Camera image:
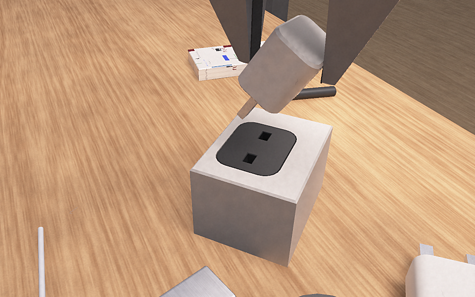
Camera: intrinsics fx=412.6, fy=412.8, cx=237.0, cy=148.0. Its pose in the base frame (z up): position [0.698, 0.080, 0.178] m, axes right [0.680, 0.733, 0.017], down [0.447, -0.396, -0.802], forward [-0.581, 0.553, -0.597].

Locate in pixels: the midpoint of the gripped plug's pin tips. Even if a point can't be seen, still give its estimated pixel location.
[251, 107]
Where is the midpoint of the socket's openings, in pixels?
[257, 146]
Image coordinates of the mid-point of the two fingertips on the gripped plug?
[288, 70]
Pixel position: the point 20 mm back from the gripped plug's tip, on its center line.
[273, 80]
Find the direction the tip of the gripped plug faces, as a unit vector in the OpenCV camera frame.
[-0.52, 0.57, 0.63]
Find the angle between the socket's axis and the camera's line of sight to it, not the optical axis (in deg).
54
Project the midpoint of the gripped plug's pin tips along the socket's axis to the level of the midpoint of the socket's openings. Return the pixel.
[250, 139]
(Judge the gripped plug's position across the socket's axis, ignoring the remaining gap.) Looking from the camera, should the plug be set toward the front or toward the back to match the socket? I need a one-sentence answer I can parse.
It should be set toward the front.
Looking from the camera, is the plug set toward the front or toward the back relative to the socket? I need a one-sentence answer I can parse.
It is set toward the back.
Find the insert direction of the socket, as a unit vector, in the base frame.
[0.00, 0.00, -1.00]
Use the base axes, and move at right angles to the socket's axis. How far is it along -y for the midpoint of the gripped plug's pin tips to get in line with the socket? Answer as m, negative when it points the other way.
+0.002
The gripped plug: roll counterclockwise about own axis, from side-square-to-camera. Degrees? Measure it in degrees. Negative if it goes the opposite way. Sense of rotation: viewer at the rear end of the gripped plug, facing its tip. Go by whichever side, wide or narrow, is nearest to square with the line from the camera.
-6
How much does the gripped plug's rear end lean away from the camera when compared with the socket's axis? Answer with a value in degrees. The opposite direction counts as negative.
-9
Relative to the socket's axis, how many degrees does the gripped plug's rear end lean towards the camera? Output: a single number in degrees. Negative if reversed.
+9
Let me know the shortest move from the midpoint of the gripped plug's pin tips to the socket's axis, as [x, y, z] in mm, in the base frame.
[7.6, -1.9, 0.0]
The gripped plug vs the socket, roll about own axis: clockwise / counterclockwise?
clockwise
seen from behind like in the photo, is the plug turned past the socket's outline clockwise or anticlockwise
clockwise
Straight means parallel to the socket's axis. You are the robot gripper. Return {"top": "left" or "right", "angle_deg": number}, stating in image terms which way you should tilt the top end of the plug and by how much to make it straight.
{"top": "left", "angle_deg": 31}
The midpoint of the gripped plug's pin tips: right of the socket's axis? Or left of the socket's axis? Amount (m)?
0.004 m left
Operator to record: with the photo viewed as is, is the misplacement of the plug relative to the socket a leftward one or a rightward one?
Leftward
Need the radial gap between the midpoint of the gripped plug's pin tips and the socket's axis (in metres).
0.008
